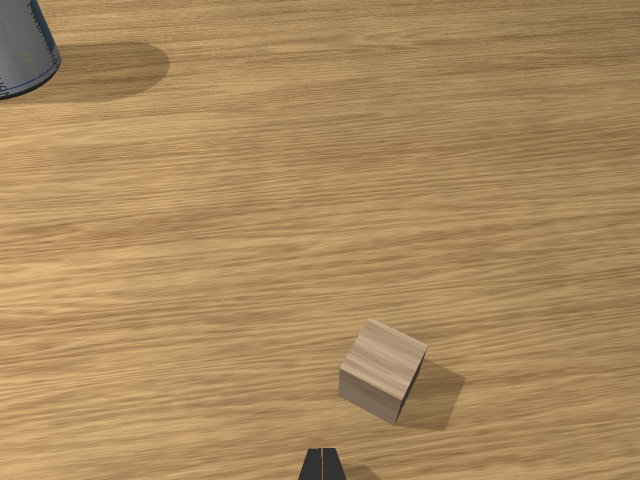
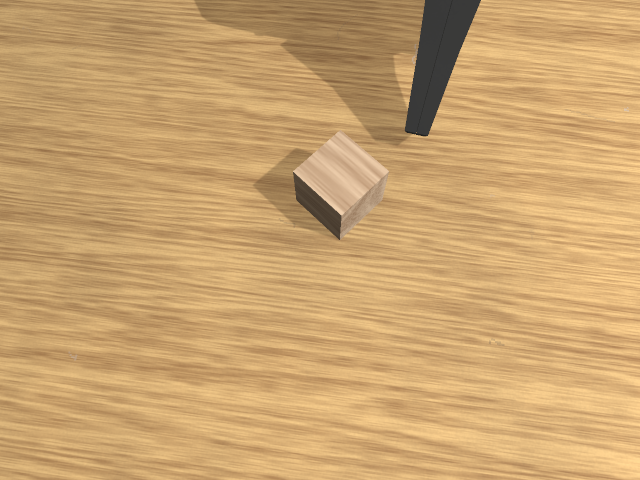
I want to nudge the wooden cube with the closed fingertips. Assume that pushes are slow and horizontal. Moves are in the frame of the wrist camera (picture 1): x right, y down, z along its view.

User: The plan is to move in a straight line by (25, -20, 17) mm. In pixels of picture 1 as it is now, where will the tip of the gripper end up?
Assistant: (388, 389)

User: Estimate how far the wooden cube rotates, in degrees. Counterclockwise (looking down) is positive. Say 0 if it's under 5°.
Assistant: 31
